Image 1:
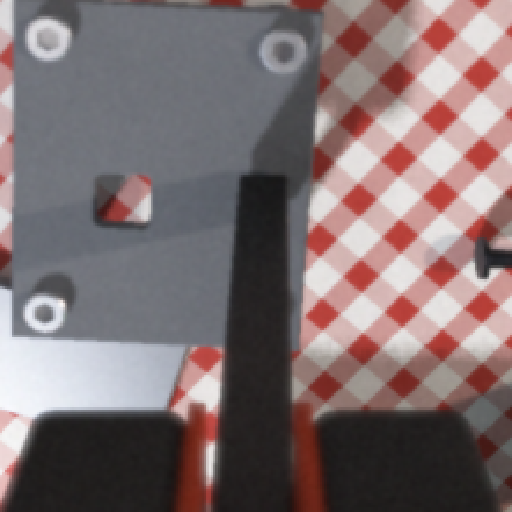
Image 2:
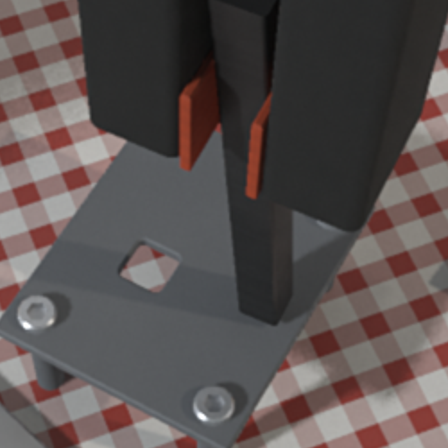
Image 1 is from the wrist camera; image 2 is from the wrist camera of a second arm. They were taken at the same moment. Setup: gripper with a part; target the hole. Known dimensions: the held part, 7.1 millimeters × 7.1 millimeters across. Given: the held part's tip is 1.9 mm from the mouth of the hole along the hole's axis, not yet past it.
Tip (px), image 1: (263,196)
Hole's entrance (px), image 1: (122,201)
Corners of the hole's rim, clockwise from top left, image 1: (96,173), (151,176), (149,228), (94,225)
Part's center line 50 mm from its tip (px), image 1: (254,463)
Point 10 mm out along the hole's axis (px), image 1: (112,229)
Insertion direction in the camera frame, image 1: [0.00, -0.20, 0.98]
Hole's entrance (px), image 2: (149,265)
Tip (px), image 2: (266,301)
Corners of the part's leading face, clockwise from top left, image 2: (255,275), (294,291), (276,327), (237,311)
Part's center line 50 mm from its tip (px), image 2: (258,144)
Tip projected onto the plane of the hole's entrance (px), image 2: (265,306)
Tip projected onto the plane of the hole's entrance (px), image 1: (263,191)
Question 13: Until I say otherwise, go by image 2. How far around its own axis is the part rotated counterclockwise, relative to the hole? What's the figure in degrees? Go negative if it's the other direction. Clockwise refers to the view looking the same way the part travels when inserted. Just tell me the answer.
3
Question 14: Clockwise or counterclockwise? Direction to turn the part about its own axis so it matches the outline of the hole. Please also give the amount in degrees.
Clockwise, 3°
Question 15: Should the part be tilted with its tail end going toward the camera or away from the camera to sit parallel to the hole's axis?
Away
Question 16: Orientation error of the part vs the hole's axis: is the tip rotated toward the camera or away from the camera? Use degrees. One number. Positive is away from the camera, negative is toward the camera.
5
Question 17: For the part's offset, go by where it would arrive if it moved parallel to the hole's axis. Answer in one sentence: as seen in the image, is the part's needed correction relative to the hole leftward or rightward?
Its needed correction is leftward.
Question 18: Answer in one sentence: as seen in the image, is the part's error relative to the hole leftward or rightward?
Its error is rightward.
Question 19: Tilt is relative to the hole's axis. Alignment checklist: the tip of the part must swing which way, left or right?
left
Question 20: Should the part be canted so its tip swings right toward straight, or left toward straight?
Left
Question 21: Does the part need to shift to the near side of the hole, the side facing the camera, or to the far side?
far
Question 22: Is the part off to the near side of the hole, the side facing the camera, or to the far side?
near
